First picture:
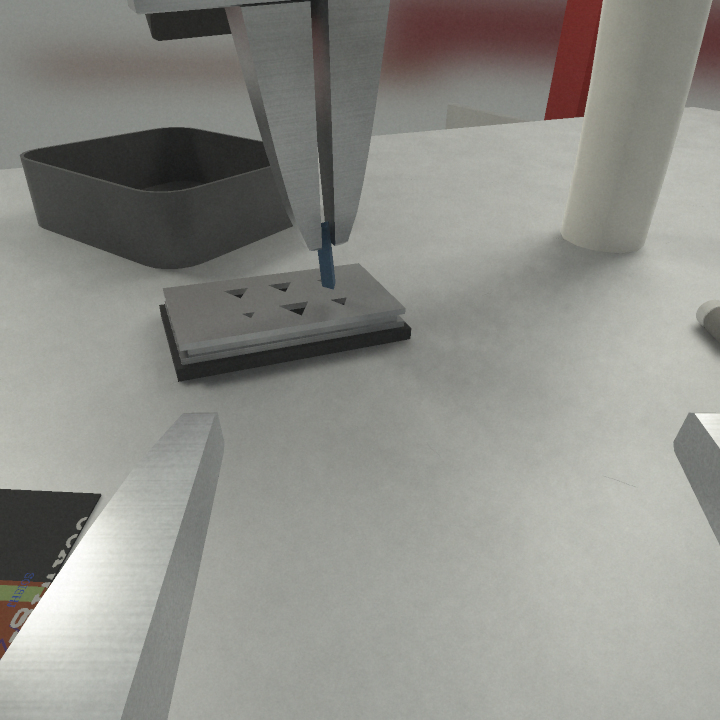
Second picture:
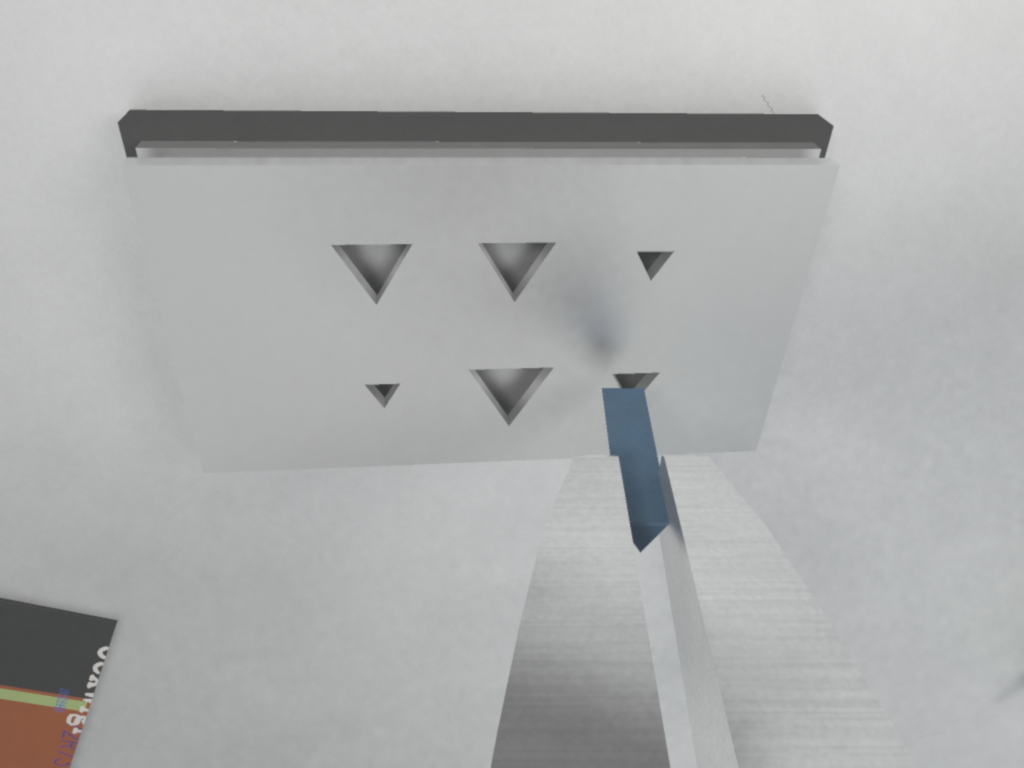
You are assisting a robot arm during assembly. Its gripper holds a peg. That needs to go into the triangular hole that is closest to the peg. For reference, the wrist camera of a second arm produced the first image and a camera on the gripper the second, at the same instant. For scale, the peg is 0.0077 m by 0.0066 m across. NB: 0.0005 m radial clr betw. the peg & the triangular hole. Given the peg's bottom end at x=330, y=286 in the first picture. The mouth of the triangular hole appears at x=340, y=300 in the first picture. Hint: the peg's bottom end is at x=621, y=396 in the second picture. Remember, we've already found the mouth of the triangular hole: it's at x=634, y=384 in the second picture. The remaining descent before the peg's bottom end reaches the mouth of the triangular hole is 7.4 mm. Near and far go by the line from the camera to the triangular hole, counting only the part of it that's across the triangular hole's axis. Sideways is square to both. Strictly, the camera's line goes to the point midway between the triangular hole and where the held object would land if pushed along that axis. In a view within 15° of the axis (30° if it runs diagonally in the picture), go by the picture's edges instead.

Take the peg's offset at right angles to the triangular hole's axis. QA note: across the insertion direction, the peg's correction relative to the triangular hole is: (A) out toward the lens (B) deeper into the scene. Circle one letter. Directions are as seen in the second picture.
B

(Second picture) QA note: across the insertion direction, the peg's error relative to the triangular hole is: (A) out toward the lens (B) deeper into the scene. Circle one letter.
A

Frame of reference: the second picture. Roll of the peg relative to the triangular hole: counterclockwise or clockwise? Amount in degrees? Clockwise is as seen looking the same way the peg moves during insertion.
Counterclockwise, 2°

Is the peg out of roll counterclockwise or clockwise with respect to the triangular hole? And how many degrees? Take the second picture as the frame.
Counterclockwise, 2°

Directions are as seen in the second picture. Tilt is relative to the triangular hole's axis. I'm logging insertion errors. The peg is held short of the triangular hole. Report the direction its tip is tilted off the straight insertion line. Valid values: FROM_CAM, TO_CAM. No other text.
FROM_CAM

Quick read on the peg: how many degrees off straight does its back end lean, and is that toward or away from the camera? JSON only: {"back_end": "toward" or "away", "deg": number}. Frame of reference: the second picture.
{"back_end": "toward", "deg": 3}

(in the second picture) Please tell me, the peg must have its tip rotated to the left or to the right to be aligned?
To the left.

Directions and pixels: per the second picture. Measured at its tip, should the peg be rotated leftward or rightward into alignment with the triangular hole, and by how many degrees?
Leftward, 6°
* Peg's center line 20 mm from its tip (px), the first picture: x=326, y=250
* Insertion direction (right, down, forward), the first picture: [-0.04, 0.85, 0.53]
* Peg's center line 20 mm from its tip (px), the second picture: x=633, y=470
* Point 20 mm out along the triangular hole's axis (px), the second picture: x=660, y=453
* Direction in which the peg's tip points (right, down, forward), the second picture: [0.02, -0.59, 0.81]
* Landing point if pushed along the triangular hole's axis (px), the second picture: x=613, y=373
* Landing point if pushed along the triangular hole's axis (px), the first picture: x=330, y=299
